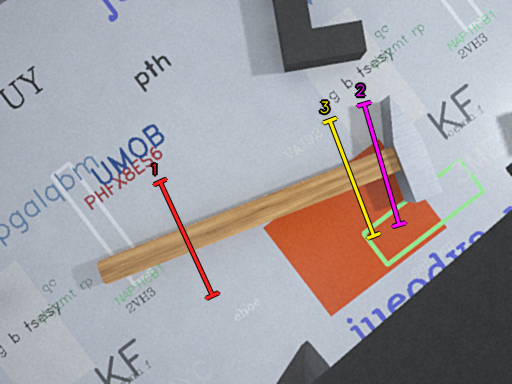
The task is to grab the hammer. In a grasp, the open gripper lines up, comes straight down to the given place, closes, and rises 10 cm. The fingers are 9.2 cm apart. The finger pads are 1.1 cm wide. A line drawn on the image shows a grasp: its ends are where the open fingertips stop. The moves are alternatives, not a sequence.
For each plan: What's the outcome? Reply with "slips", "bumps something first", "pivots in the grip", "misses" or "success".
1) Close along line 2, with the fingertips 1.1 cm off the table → success
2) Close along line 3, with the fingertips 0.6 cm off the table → success
